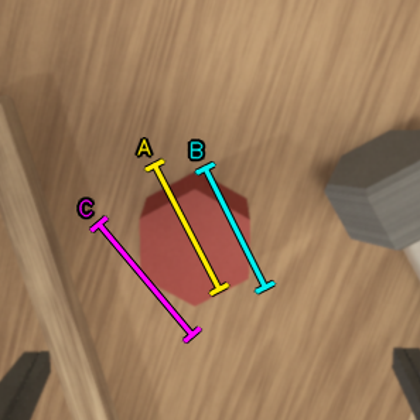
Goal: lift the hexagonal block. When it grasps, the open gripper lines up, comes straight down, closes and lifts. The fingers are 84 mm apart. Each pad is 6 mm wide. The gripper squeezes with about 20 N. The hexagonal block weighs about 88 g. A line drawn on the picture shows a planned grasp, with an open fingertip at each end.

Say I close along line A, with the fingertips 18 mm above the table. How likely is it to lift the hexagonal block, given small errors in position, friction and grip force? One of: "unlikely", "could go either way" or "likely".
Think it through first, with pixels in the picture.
Open fingertips: (154, 165) and (219, 289)
Way in: clear.
The fingers overlap it by 14 mm from their tips.
Width at the pads: 60 mm
Once gripped, the pads press on it head-on.
Weight: about 88 g
Center of mass: (195, 236), 2 mm horizontally from the middle of where it's gripped
The pads can hold that.
Answer: likely
